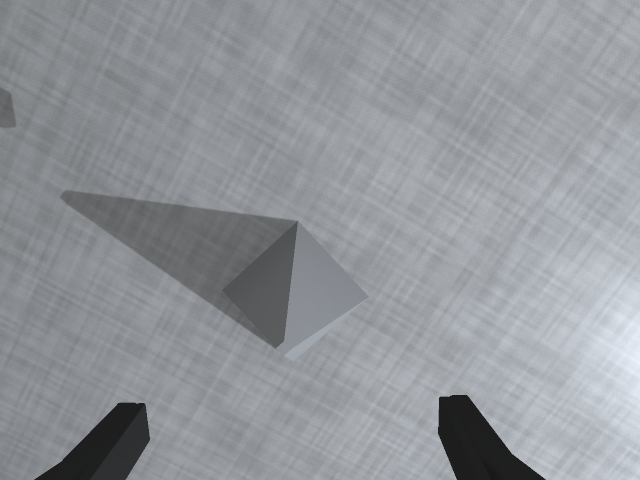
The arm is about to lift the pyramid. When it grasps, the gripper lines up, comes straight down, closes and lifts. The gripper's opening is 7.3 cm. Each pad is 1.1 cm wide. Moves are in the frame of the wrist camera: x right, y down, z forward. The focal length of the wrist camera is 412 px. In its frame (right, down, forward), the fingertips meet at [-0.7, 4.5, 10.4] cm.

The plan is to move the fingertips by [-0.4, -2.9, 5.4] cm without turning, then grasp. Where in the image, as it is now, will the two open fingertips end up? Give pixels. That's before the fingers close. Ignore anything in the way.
[195, 283] and [385, 278]

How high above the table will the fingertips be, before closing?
3.2 cm

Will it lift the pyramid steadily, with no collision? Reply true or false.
false

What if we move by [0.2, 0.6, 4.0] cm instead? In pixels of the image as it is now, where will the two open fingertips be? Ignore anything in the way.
[201, 388] and [411, 383]
